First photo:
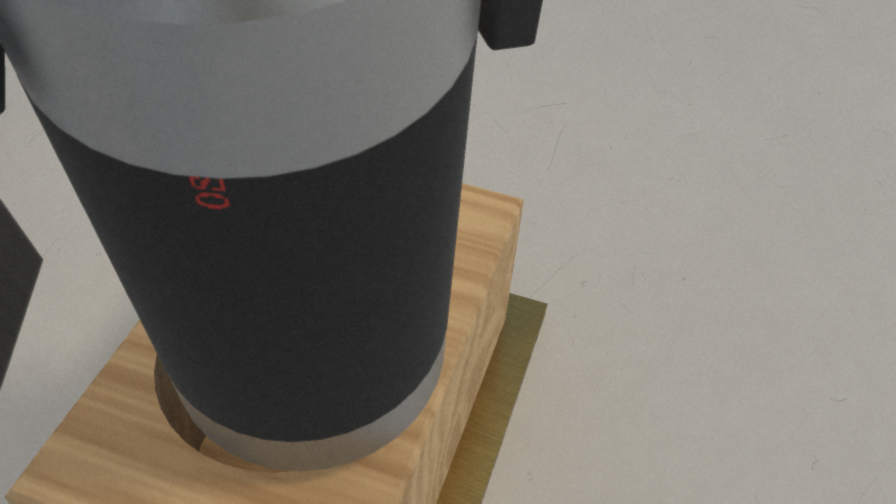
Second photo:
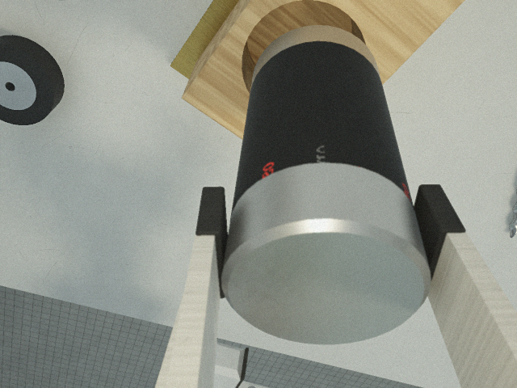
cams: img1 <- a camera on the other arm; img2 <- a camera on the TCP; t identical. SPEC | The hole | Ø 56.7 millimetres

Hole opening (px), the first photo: (289, 354)
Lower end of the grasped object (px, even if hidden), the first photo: (311, 345)
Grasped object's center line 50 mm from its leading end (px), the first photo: (285, 196)
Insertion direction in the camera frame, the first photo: [-0.05, 0.68, 0.73]
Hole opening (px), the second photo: (304, 66)
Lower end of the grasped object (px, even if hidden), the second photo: (314, 84)
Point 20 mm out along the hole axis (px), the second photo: (307, 83)
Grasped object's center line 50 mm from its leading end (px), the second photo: (317, 154)
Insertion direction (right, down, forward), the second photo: [0.02, -0.57, 0.82]
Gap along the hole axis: 8.3 mm
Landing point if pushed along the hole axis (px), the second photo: (313, 77)
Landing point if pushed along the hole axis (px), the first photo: (314, 368)
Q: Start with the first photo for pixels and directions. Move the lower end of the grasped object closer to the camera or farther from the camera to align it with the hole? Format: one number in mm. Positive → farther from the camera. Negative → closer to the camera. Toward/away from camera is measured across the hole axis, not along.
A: 4.7
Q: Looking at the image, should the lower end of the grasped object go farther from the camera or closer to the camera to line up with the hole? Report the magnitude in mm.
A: Farther, 4.7 mm
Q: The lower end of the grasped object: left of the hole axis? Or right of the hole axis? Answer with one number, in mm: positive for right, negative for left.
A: 4.9
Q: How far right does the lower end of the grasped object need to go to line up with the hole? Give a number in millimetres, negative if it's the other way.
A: -4.9
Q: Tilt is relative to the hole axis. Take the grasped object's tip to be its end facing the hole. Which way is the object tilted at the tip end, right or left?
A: Right
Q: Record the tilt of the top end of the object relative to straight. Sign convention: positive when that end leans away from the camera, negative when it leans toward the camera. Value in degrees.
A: -9°
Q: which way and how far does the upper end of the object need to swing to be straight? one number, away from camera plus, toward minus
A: +9°
